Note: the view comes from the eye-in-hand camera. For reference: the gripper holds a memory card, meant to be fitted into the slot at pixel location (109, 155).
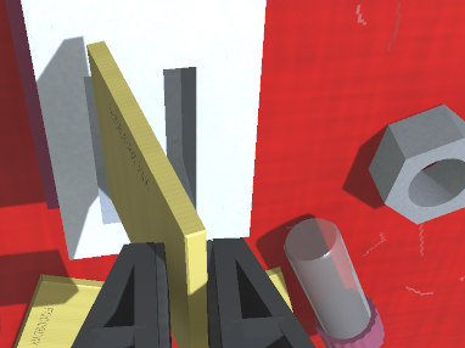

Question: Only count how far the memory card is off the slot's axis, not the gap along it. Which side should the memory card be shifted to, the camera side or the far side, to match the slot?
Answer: The far side, 8.7 mm.

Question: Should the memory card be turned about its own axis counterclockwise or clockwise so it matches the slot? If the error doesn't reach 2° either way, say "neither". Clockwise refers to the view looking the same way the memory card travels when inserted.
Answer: neither

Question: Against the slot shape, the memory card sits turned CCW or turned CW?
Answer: CCW

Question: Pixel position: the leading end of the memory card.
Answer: [106, 125]

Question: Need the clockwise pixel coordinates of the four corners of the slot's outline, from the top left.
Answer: [83, 76], [118, 73], [131, 220], [102, 224]

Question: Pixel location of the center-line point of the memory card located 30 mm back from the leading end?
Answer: [192, 299]

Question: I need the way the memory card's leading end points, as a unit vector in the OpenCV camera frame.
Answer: [-0.40, -0.72, 0.57]

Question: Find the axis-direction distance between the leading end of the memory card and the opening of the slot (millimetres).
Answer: 4.2 mm

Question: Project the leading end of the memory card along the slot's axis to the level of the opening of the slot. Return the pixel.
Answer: [103, 104]
